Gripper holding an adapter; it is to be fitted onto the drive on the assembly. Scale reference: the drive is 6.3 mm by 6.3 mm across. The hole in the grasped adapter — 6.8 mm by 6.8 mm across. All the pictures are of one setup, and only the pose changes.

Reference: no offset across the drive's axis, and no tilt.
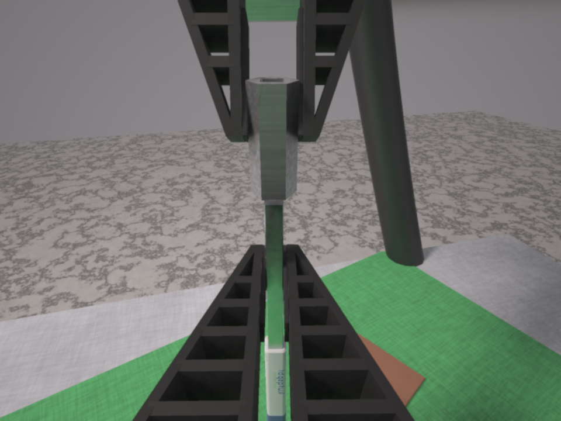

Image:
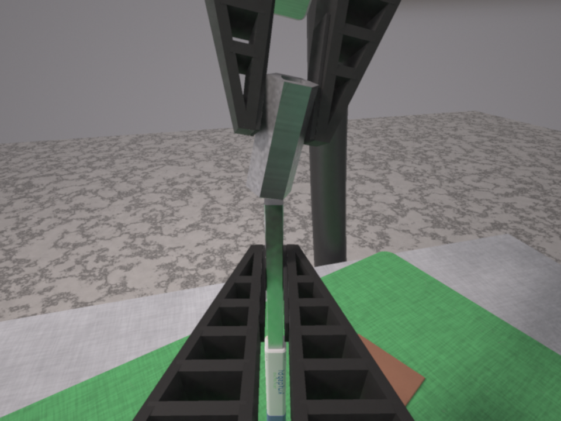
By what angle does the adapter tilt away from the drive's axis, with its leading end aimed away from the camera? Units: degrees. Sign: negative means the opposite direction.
+1.0

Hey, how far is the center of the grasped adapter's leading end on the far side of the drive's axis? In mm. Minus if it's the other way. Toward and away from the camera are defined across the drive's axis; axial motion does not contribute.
-0.6

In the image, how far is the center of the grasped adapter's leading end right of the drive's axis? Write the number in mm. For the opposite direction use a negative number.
-1.7

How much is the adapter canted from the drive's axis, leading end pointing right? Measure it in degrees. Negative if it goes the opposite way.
-12.5

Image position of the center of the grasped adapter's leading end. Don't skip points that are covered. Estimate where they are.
[268, 189]

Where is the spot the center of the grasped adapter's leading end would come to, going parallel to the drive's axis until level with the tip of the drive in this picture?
[268, 201]

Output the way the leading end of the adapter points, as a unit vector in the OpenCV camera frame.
[-0.22, 0.85, 0.49]

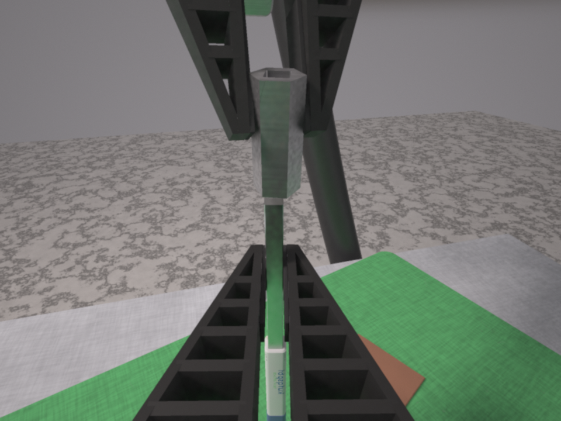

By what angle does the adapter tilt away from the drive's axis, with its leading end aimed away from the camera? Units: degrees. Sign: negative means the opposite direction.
+7.1

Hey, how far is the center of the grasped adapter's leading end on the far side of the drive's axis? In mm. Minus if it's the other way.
-2.1

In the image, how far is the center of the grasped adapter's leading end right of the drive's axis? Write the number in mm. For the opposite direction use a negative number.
+1.0

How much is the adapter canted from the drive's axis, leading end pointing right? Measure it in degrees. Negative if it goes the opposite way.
-0.6

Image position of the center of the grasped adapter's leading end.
[276, 187]

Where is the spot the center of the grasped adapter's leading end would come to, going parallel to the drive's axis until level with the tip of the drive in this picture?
[276, 203]

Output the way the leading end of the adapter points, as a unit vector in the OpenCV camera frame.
[-0.01, 0.81, 0.59]

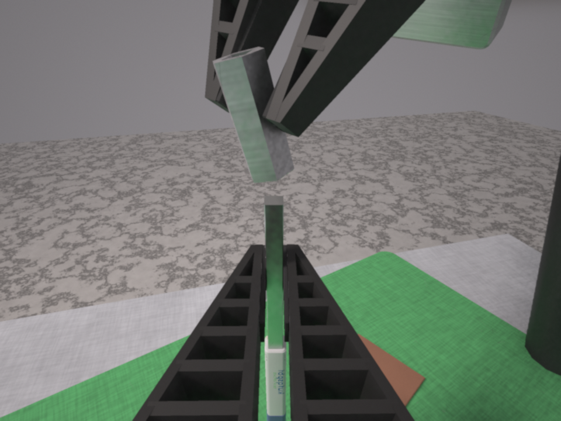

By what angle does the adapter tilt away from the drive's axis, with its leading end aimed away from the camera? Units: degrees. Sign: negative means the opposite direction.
+2.6

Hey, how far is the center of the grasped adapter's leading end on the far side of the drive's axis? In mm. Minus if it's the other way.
-1.9

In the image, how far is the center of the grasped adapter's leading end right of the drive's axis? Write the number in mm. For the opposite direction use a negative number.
-0.6

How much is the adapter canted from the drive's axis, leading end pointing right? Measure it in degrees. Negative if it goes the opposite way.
+14.1

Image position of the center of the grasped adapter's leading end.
[271, 172]

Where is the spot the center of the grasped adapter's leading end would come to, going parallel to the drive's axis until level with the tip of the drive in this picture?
[272, 202]

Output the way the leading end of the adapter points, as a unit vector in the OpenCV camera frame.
[0.24, 0.82, 0.52]

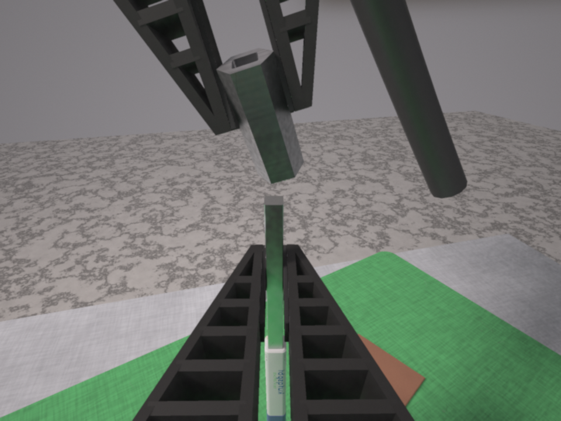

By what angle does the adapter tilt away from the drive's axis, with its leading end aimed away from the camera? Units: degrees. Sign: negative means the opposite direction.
+13.5

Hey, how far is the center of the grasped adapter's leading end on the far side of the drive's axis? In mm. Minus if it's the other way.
-0.1

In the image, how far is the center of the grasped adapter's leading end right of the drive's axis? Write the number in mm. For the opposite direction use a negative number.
+2.4

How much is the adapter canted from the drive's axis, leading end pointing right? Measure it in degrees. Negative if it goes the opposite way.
+15.5

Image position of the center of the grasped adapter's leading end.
[281, 169]

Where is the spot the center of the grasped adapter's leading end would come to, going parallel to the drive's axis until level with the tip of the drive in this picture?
[281, 200]

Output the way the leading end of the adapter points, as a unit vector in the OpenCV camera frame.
[0.27, 0.71, 0.66]
